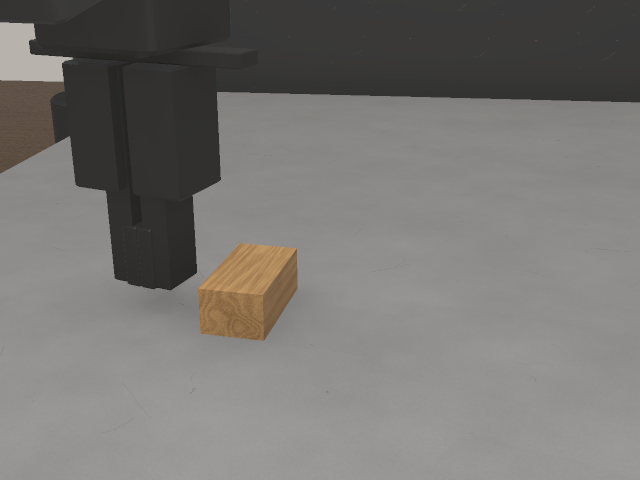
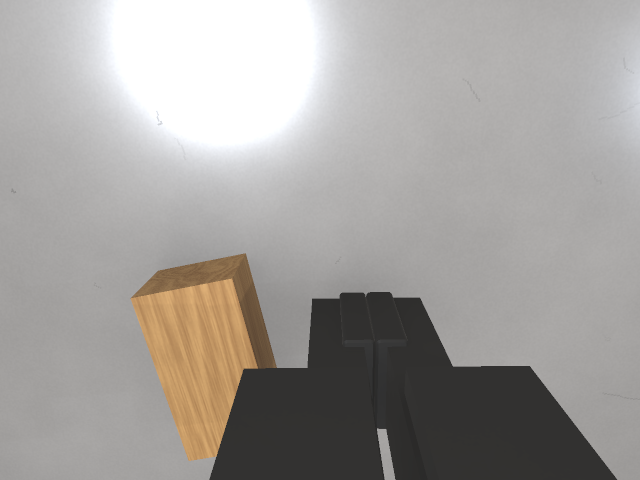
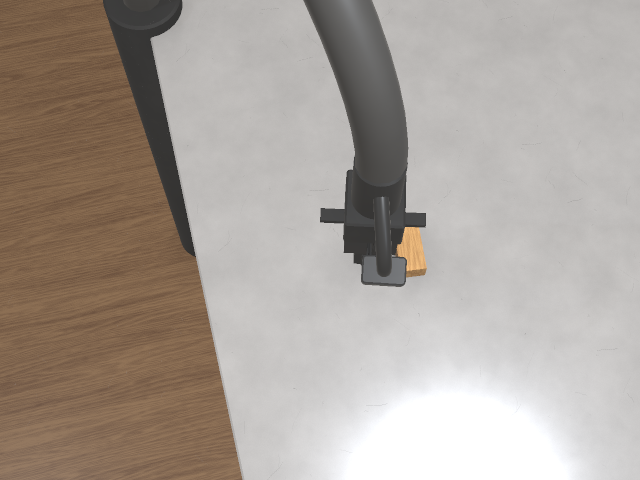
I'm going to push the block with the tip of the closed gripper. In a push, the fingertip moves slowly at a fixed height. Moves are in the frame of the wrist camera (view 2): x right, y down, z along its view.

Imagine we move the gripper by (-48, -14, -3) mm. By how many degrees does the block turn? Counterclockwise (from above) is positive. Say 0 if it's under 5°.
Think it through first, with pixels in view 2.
The push goes from (365, 329) to (191, 282).
In view 2, it goes mostly left.
The center of mass is at (217, 356).
The push's line passes above the center of mass.
Pushing left, above the center of mass, turns it counterclockwise.
Answer: 47

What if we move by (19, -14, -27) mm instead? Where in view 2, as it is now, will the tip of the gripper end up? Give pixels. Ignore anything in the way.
(462, 289)

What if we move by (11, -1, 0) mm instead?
(404, 324)
